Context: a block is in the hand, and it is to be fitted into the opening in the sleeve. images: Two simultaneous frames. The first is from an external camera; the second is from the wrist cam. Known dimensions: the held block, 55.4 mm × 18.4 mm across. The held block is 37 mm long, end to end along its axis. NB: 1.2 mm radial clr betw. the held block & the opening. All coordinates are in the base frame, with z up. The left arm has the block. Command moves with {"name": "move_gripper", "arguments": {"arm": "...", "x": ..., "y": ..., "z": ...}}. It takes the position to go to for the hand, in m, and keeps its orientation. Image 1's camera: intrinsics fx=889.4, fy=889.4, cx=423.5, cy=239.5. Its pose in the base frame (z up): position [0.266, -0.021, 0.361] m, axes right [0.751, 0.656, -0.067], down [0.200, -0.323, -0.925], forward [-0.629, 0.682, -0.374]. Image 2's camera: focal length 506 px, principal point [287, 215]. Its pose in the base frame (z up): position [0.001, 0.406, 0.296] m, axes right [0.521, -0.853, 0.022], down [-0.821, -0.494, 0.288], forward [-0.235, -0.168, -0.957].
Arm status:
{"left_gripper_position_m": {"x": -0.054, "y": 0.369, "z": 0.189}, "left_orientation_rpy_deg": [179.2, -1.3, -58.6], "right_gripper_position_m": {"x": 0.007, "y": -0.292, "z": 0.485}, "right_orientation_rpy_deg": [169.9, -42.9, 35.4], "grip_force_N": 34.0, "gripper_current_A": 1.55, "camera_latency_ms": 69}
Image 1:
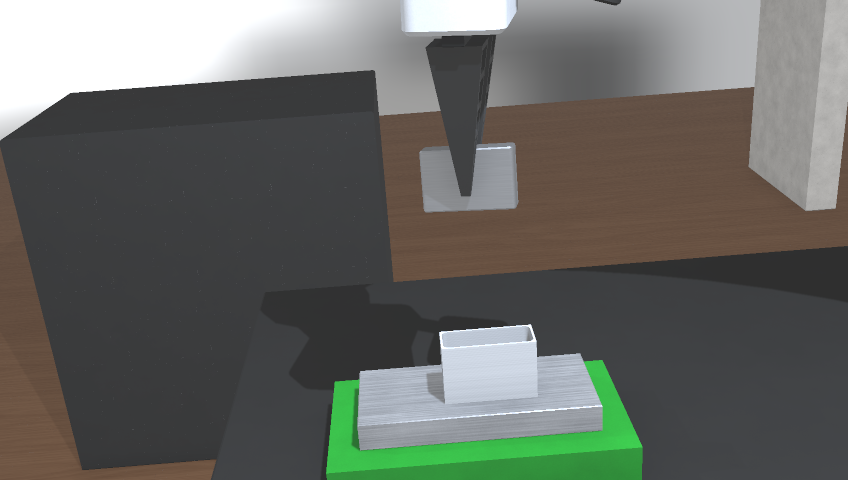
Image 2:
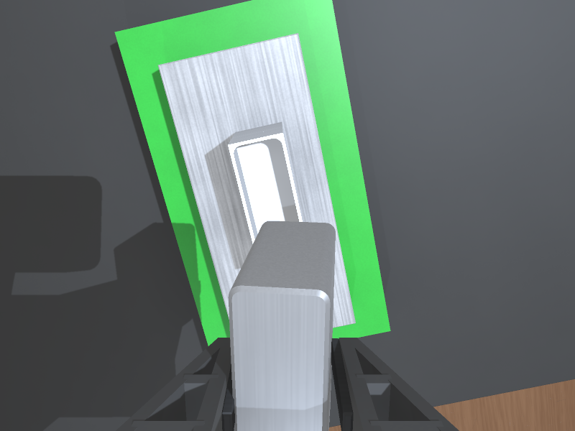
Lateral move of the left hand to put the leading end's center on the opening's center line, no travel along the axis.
{"name": "move_gripper", "arguments": {"arm": "left", "x": -0.054, "y": 0.378, "z": 0.189}}
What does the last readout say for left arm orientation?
[179.2, -1.3, -58.6]
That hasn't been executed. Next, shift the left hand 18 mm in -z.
{"name": "move_gripper", "arguments": {"arm": "left", "x": -0.054, "y": 0.369, "z": 0.171}}
